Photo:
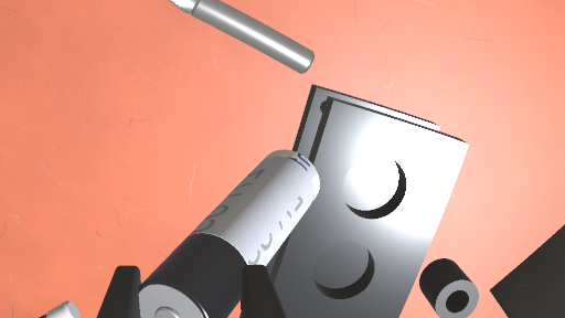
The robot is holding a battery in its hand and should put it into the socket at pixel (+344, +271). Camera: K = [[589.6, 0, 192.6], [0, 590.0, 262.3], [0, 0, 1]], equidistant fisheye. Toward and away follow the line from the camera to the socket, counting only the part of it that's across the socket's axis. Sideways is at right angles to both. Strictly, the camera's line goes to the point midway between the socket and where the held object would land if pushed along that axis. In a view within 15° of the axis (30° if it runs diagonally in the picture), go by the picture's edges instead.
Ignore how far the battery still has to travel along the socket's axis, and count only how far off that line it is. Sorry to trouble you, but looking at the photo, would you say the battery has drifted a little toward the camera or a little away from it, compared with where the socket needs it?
toward
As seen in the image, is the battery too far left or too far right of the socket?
Too far left
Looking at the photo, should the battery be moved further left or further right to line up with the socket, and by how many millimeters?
Further right, 1.7 mm
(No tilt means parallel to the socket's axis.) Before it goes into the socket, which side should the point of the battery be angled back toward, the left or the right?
It should be angled back toward the left.
